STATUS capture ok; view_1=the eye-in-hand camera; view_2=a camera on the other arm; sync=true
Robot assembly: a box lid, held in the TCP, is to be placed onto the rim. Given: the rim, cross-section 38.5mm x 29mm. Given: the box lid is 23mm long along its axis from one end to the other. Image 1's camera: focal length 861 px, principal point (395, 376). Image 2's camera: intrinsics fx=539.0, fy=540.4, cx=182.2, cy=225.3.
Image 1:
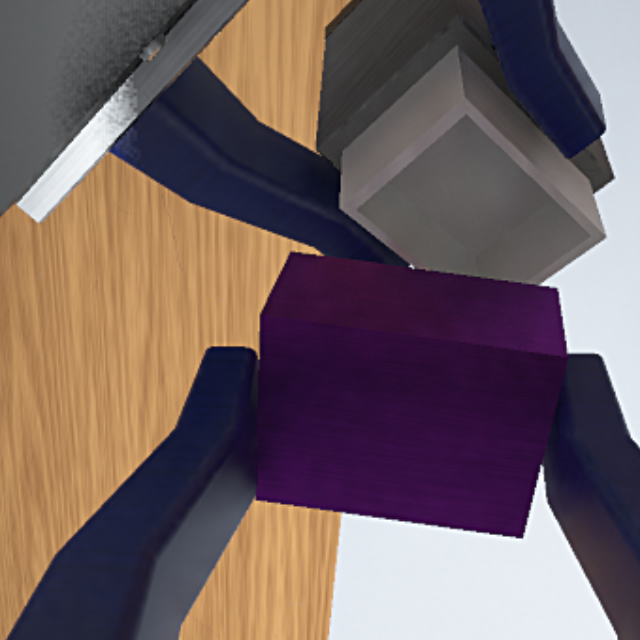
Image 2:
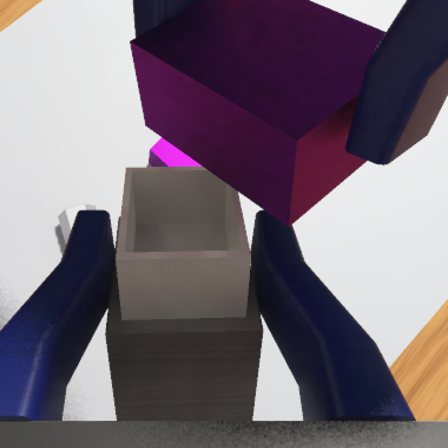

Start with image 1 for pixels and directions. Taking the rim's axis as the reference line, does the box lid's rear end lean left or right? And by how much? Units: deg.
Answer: Left, 5°

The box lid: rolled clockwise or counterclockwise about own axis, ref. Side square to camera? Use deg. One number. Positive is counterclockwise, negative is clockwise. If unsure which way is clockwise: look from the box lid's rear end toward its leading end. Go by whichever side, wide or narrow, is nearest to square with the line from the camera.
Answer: 1

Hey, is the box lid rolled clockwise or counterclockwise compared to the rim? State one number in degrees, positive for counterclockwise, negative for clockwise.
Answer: 40

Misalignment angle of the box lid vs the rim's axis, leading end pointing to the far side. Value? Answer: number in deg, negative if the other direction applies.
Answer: 14

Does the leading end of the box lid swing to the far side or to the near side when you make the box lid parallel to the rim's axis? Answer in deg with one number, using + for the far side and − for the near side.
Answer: -14

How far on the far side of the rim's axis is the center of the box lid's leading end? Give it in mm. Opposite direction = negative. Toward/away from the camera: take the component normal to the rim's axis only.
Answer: 14.4

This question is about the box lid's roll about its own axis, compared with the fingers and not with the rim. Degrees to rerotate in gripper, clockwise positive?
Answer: -5°

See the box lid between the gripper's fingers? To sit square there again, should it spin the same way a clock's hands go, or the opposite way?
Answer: It should spin the opposite way to a clock's hands, by 5°.
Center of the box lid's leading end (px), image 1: (411, 358)
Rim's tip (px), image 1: (475, 223)
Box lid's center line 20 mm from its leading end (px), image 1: (401, 423)
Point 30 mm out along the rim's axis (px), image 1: (491, 339)
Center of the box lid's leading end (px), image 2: (265, 132)
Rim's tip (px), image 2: (181, 206)
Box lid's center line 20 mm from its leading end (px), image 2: (267, 55)
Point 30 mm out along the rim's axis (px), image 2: (180, 88)
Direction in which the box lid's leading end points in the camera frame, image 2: [0.09, 0.63, 0.77]
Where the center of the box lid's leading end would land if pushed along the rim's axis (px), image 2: (258, 198)
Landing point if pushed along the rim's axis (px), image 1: (409, 291)
